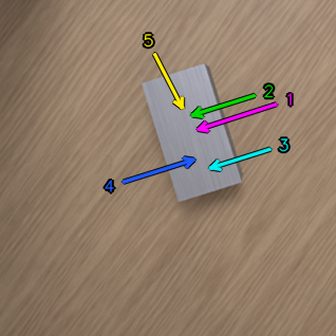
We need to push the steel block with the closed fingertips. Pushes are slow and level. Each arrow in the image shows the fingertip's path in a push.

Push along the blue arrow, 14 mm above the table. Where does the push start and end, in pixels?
From [123, 181] to [193, 159]

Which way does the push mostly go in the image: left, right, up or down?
right

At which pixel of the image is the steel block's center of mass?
[194, 130]

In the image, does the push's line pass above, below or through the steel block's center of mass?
Below it

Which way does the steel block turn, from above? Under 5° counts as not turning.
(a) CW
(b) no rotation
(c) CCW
c
